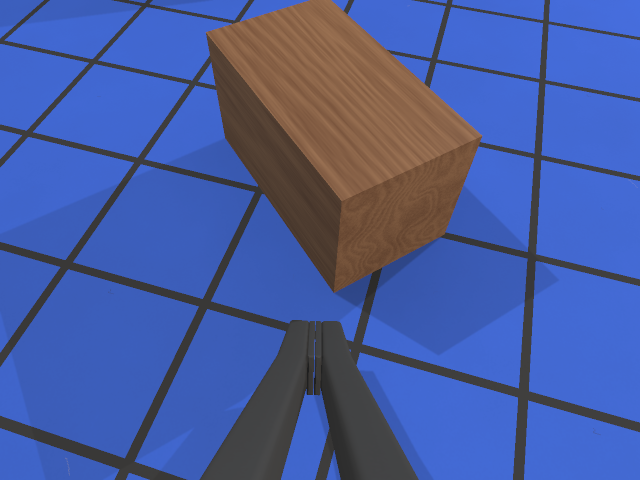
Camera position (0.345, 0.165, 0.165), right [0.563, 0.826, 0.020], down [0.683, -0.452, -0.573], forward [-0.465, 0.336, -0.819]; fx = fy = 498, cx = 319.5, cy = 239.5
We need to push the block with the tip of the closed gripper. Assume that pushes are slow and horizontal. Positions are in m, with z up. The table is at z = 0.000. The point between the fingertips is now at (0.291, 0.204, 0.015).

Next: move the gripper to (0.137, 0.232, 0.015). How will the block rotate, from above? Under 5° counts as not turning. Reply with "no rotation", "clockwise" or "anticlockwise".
no rotation
